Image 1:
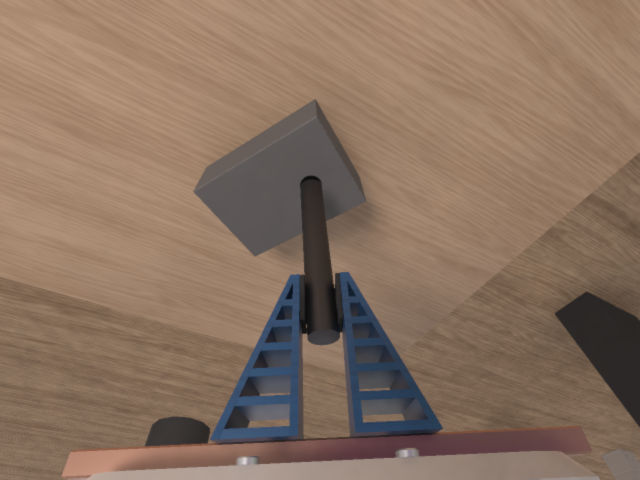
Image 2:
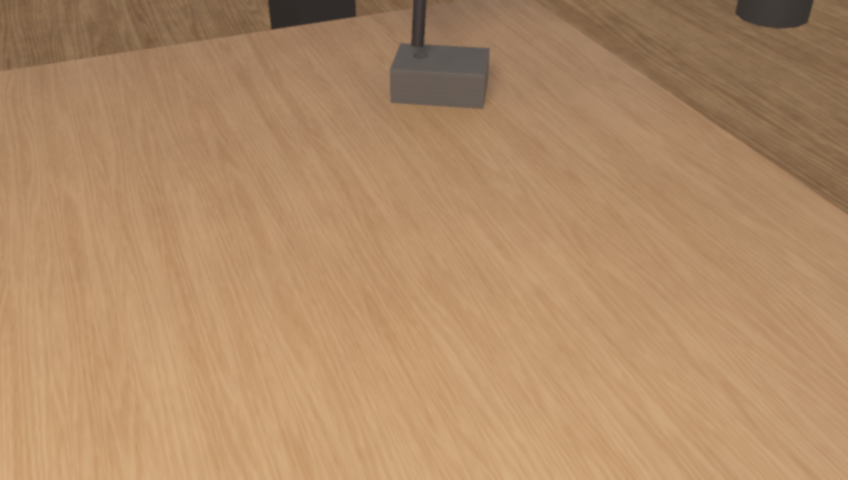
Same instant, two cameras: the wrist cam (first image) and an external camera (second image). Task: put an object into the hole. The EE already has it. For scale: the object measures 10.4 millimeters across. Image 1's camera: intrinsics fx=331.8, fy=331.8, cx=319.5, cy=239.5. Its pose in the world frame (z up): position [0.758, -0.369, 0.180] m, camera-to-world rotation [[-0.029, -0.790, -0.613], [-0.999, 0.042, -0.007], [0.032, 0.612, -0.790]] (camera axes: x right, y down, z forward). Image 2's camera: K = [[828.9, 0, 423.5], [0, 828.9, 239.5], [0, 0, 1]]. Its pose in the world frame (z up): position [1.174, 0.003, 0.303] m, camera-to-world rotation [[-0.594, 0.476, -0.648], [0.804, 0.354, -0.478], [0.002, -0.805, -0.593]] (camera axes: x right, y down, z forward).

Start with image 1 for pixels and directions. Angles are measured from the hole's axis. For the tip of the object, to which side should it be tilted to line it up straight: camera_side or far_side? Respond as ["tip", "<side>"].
["tip", "far_side"]

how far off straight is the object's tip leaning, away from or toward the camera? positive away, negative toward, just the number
-8°

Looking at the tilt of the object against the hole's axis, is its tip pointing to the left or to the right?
Left

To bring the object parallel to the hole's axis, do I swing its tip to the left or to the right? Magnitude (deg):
2 deg right

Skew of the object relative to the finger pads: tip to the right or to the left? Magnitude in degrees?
2 deg left

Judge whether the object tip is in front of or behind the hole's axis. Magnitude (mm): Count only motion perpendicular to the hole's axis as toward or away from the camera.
4.1 mm in front

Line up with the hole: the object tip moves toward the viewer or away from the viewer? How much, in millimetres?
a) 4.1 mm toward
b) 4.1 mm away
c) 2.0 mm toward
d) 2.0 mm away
b
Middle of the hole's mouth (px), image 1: (311, 185)
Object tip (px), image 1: (311, 188)
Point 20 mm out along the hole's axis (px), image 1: (311, 206)
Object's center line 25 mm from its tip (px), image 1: (314, 223)
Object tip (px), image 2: (417, 45)
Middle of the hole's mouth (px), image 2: (420, 55)
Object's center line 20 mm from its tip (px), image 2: (418, 19)
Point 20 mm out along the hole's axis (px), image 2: (420, 31)
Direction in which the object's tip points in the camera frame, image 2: [-0.06, 0.88, 0.48]
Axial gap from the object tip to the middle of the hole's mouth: 10.3 mm
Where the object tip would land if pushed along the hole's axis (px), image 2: (417, 57)
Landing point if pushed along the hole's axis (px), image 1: (310, 178)
